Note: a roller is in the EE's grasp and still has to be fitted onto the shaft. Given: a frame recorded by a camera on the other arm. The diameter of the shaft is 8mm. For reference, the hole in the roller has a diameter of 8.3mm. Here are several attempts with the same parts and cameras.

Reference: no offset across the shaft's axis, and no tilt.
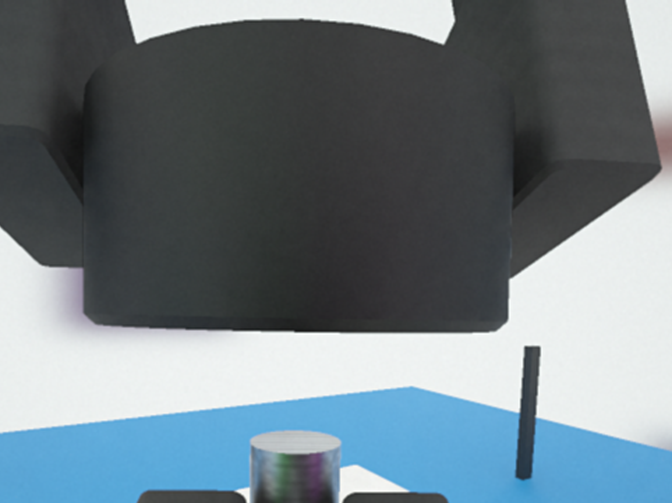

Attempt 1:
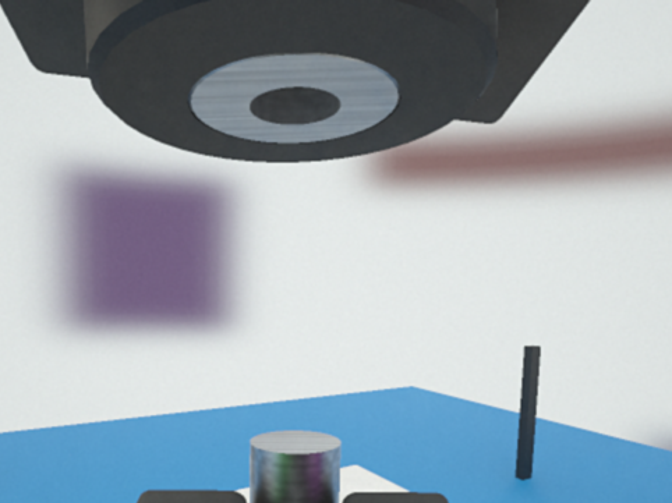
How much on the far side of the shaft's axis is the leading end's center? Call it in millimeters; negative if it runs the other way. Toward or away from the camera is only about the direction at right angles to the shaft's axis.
+2
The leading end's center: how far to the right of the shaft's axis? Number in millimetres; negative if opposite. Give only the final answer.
-1
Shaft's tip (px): (295, 441)
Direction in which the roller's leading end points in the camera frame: [0.04, 1.00, 0.04]
